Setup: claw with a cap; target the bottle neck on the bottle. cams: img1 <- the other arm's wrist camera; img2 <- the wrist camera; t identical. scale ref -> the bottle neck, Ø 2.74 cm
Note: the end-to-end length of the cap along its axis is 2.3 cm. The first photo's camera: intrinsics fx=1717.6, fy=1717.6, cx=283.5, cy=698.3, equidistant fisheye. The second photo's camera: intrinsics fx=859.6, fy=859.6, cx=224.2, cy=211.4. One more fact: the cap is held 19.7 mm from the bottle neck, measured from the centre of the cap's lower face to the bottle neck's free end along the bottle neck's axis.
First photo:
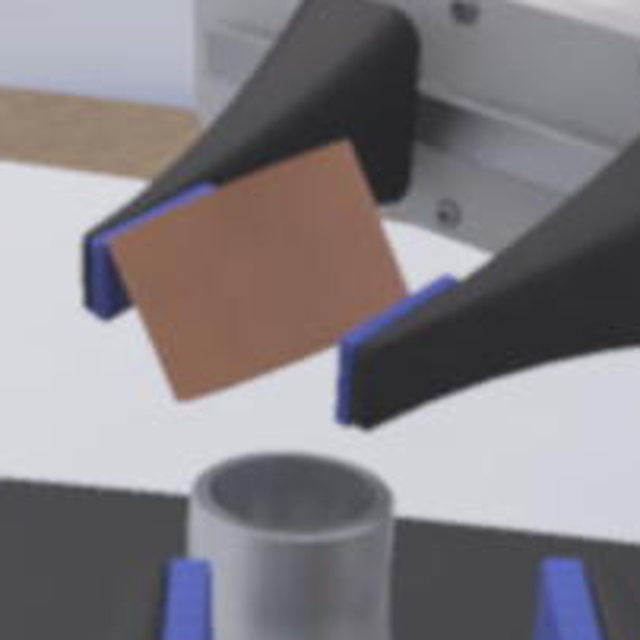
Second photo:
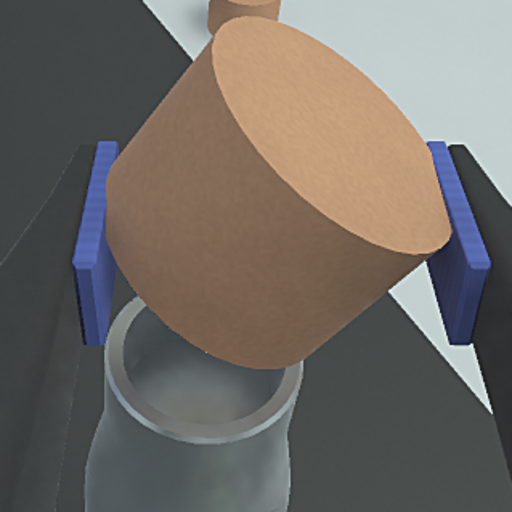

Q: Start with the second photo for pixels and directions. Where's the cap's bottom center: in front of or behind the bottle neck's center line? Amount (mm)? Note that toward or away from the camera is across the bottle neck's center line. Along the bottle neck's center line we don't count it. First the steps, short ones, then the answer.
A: The second photo: bottom at [218, 250], bottle neck at [205, 351]
The first photo: bottom at [295, 353], bottle neck at [293, 490]
Let g be the gap along the axis, d the offset away from the second photo's camera, and s the offset to the right in the second photo
s ≈ 0.0 mm
In the second photo it looks 12.1 mm out along the axis: 0.57 g + 0.82 d = 12.1
In the first photo it looks 17.5 mm out along the axis: 0.91 g - 0.32 d + 0.28 s = 17.5
Solving: g = 19.6 mm, d = 1.1 mm
Answer: 1.1 mm behind
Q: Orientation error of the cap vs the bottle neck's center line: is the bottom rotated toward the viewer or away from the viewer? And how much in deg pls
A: 6 degrees toward
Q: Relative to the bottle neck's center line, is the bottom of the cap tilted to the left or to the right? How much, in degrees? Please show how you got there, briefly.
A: Bottom at [218, 250]
20 mm back along its center line: [323, 143]
If it were straight, that would be at [235, 124]
The difference has a component of 91.7 px to the right
At about 9.4 px/mm, that's 91.7 / 9.4 = 9.8 mm
Its back end leans asin(9.8 / 20) = 29° that way, so its bottom points to the left
Answer: 29 degrees left
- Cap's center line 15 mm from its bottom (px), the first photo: [250, 245]
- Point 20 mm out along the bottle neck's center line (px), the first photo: [300, 349]
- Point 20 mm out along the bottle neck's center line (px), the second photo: [217, 255]
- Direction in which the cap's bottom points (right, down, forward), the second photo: [-0.57, 0.60, 0.55]
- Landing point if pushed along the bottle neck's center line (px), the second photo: [205, 345]
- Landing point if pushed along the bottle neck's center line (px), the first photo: [288, 493]
